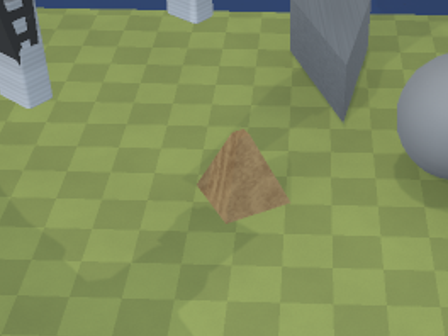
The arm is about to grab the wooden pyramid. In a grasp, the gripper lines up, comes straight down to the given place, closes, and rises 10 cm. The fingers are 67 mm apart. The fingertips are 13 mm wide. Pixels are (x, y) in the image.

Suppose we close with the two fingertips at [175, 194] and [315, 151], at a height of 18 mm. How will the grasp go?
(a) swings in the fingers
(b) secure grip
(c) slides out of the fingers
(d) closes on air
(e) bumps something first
b
